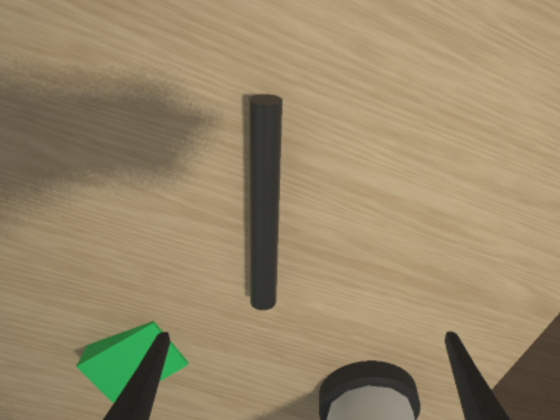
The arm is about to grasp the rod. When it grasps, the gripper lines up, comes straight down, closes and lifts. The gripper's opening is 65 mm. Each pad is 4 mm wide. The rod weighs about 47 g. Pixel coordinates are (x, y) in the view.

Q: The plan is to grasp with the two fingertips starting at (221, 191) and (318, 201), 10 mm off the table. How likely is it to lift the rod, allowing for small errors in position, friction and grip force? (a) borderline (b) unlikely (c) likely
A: c
